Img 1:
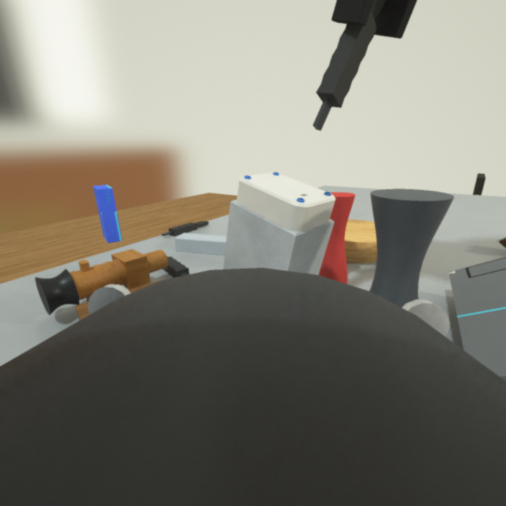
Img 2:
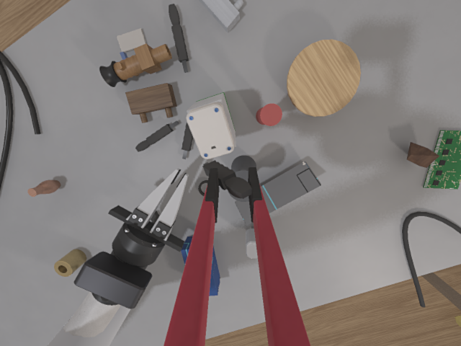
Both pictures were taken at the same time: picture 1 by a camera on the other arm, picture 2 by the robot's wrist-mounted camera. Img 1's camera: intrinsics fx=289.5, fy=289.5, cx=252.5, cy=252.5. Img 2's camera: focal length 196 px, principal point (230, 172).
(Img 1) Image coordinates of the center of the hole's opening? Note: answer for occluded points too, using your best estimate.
(303, 195)

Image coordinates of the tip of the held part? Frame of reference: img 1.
(316, 127)

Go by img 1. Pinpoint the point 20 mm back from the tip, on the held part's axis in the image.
(335, 86)

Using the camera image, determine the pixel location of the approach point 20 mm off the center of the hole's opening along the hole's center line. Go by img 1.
(312, 157)

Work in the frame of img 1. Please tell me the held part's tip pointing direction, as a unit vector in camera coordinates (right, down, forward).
[-0.40, 0.91, 0.11]

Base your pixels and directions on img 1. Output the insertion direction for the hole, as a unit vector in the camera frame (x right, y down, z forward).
[-0.14, 0.86, 0.49]

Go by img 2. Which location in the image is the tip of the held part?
(205, 164)

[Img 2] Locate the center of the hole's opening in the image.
(213, 147)

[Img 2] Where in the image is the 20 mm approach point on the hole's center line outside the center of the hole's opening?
(211, 155)

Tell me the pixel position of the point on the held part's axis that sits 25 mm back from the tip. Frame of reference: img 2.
(215, 171)

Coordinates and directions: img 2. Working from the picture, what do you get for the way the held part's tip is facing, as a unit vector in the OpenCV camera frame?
[-0.41, -0.25, 0.88]

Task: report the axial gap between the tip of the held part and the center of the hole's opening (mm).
33.8

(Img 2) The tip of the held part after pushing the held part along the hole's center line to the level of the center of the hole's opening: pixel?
(209, 150)

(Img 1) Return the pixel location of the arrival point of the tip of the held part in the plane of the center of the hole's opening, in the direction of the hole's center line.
(300, 197)

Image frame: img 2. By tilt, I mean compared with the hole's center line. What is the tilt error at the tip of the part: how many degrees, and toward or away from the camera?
18° away from the camera

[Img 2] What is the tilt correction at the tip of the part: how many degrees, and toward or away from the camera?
18° toward the camera

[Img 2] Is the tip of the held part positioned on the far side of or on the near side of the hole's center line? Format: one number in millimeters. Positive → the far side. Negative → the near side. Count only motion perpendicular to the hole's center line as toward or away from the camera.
3.7

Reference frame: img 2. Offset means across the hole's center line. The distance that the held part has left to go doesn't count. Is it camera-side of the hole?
No.

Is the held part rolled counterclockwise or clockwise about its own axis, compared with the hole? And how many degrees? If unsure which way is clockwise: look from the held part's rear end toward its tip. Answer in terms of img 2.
Unclear from this view: probably between 39° clockwise and 9° counterclockwise. A closer look or another angle would help.
